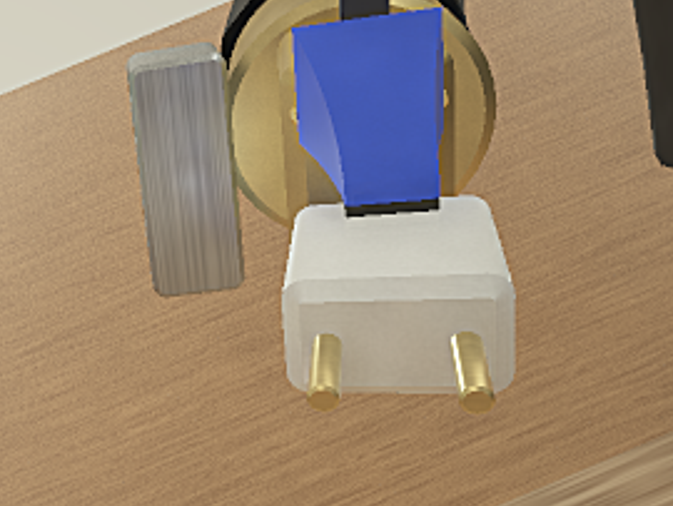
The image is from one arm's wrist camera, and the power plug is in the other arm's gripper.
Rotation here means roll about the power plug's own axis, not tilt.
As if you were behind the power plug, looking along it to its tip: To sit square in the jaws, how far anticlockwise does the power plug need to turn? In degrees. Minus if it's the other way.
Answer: 0.0
